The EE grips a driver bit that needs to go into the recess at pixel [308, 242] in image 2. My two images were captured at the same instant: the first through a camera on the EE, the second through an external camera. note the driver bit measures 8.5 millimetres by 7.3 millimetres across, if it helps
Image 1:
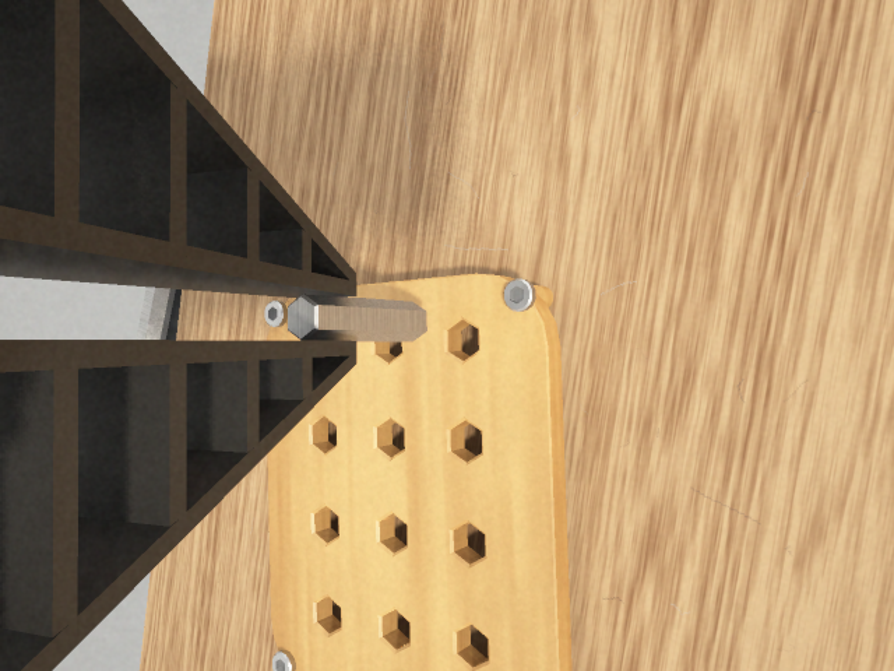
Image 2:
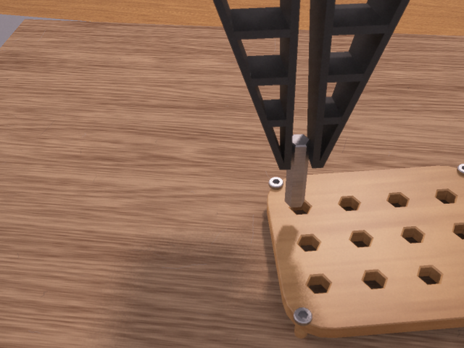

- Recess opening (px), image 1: (386, 343)
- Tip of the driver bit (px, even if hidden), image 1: (414, 321)
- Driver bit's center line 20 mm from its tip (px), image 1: (352, 319)
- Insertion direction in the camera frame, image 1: [0.55, 0.01, 0.84]
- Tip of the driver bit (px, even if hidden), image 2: (294, 201)
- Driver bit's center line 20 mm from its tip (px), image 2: (297, 166)
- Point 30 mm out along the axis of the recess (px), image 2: (315, 191)
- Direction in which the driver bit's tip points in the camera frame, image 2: [0.02, 0.73, 0.68]
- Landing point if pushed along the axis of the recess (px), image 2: (293, 217)
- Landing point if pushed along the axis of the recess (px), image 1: (439, 322)
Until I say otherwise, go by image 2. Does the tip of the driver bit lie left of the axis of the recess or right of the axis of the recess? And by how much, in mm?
8 mm left
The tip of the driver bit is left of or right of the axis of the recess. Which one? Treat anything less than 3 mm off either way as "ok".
Left
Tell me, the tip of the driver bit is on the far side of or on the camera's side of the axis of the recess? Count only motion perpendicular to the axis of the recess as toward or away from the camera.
Far side
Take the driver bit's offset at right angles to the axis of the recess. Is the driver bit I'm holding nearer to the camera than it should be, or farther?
It's farther than it should be.
